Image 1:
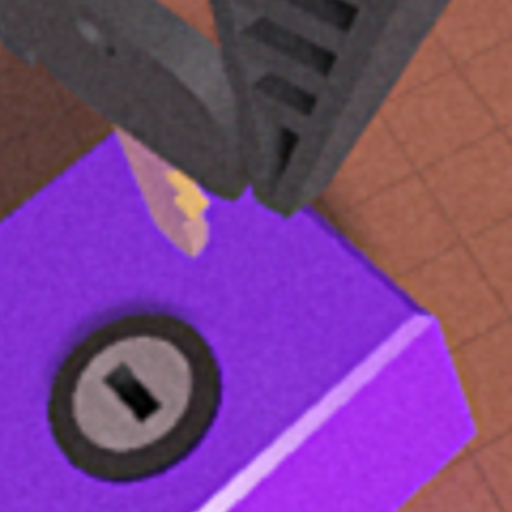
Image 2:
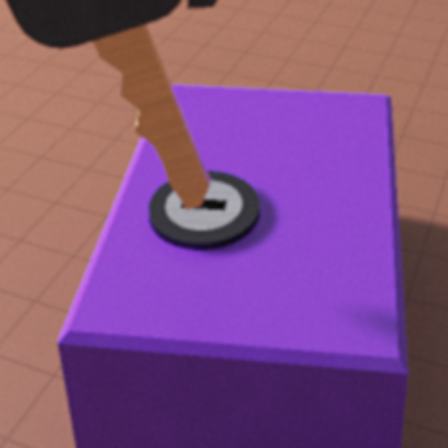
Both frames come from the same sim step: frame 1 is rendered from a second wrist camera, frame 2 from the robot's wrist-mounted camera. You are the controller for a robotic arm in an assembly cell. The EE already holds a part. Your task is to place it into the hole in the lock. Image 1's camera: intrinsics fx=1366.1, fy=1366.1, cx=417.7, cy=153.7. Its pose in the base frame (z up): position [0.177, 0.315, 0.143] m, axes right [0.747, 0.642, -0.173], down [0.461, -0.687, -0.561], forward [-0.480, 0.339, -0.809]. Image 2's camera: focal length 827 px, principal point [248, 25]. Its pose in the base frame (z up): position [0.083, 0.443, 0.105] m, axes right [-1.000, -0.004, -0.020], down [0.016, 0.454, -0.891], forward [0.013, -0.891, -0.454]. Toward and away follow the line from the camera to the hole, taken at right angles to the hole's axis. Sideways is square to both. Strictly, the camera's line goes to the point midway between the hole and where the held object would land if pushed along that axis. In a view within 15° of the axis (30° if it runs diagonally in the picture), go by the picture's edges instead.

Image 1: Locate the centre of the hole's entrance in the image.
[132, 392]
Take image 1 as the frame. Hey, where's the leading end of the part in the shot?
[192, 244]
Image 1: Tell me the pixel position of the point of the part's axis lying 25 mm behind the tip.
[159, 154]
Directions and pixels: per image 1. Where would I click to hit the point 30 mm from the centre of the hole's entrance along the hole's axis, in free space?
[21, 256]
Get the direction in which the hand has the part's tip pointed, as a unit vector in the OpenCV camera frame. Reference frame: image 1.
[-0.03, 0.38, 0.92]
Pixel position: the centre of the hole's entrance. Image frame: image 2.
[203, 204]
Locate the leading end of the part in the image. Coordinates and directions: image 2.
[193, 203]
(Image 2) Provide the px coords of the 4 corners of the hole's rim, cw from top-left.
[183, 197], [227, 200], [225, 211], [180, 208]
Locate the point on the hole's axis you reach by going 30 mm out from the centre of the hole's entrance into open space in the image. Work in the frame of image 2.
[195, 55]
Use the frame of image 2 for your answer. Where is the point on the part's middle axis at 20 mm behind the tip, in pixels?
[146, 96]
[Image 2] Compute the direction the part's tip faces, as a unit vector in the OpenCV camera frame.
[0.31, 0.86, 0.41]
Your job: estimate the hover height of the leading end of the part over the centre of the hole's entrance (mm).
12.1
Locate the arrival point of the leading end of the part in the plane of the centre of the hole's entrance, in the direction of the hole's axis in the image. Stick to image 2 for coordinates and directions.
[197, 263]
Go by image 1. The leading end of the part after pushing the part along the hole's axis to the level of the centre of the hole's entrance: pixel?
[225, 298]
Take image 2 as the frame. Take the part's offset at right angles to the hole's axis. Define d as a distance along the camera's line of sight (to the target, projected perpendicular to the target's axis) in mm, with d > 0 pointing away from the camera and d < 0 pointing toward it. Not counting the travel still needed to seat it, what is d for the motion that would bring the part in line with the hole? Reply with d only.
14.5
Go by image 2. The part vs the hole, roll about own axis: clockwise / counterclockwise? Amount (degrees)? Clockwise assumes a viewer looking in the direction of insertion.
10° counterclockwise
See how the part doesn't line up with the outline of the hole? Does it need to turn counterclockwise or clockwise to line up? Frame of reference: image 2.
clockwise
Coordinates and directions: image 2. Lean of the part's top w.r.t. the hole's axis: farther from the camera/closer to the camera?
farther
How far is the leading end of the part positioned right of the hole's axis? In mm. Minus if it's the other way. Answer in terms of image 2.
-1.7
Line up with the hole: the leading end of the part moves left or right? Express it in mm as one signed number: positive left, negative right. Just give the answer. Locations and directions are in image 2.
-1.7
